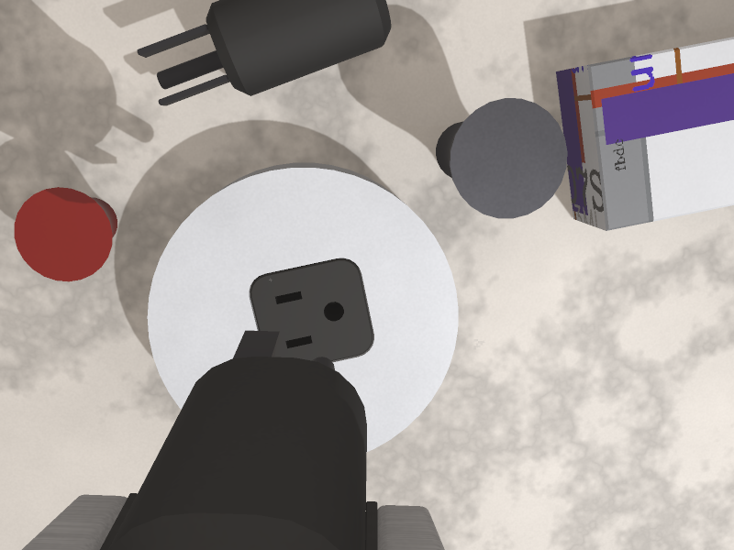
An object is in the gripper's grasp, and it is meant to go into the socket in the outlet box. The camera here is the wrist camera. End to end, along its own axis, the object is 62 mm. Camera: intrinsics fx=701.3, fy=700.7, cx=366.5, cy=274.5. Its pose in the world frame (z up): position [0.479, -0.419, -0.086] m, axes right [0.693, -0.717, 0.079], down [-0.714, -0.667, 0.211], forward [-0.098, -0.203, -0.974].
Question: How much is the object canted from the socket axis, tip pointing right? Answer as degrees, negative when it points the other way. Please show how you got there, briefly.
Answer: Tip at [290, 366]
30 mm back along its center line: [267, 456]
If it were straight, that would be at [285, 436]
The difference has a component of 18.1 px left
At about 6.92 px/mm, that's 18.1 / 6.92 = 2.6 mm
Its back end leans asin(2.6 / 30) = 5° that way, so its tip points right
Final answer: 5
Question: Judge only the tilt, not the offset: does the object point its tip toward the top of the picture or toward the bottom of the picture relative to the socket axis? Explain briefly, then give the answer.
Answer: Tip at [290, 366]
30 mm back along its center line: [267, 456]
If it were straight, that would be at [285, 436]
The difference has a component of 20.8 px toward the bottom of the picture
At about 6.36 px/mm, that's 20.8 / 6.36 = 3.3 mm
Its back end leans asin(3.3 / 30) = 6° that way, so its tip points toward the top of the picture
Final answer: up
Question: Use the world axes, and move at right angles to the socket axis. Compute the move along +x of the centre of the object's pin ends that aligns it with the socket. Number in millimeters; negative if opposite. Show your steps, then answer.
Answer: Move right ≈ 4.2 mm, along [0.69, -0.72, 0.00]
Move toward the bottom of the picture ≈ 6.5 mm, along [-0.72, -0.69, 0.00]
x: 4.2 × 0.69 + 6.5 × -0.72 = -1.8 mm
Final answer: -1.8
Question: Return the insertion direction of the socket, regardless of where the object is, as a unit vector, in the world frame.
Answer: [0.00, 0.00, -1.00]
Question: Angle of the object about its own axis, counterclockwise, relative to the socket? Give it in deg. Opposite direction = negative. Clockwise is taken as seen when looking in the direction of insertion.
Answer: -13
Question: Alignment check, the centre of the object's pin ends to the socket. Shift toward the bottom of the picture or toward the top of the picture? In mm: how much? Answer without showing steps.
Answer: down, 6.5 mm
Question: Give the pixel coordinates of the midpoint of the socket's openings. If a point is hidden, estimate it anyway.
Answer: [312, 316]
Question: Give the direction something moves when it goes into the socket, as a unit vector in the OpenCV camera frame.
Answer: [-0.08, -0.21, 0.97]
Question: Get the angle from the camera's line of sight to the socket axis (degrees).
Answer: 16°
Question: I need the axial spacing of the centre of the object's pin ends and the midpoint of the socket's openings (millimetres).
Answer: 57.9 mm
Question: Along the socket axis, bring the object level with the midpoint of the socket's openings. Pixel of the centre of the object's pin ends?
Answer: [296, 292]
